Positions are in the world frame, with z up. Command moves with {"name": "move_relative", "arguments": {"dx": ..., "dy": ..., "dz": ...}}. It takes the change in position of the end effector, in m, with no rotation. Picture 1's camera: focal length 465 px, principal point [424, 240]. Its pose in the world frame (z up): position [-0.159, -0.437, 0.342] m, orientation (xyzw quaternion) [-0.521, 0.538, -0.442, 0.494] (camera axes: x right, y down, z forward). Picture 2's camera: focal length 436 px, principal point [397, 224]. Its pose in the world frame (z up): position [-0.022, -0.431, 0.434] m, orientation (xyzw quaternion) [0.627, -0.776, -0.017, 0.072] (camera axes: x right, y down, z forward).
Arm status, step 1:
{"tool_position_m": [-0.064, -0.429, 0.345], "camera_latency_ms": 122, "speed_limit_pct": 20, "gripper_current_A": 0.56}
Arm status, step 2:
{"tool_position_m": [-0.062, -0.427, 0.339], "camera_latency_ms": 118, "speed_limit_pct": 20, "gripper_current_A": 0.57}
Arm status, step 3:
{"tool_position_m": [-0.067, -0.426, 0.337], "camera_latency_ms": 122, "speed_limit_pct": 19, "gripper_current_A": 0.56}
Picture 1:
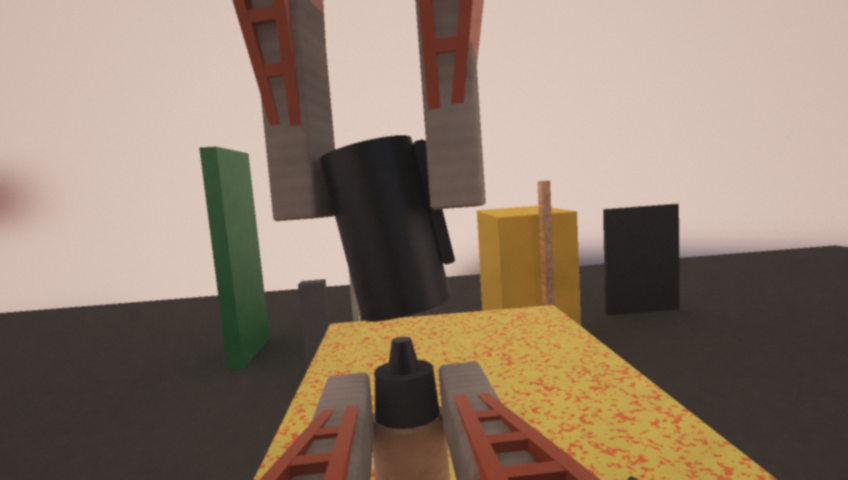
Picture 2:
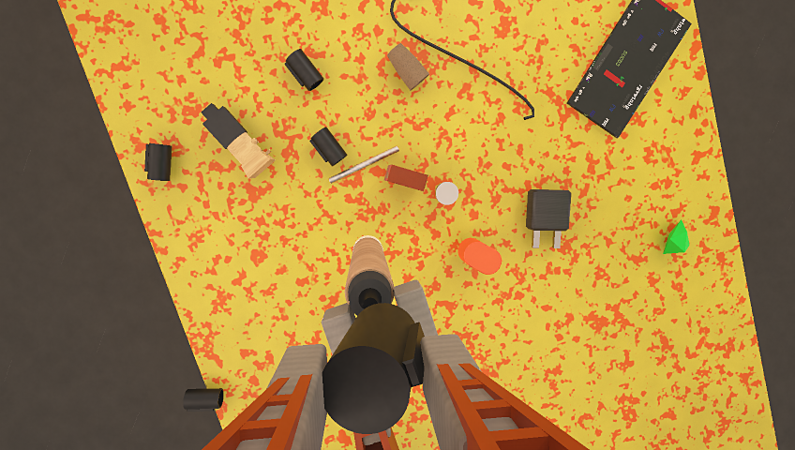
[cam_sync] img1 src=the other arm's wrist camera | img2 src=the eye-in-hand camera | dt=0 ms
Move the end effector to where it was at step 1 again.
{"name": "move_relative", "arguments": {"dx": 0.003, "dy": -0.003, "dz": 0.008}}
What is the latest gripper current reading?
0.56 A
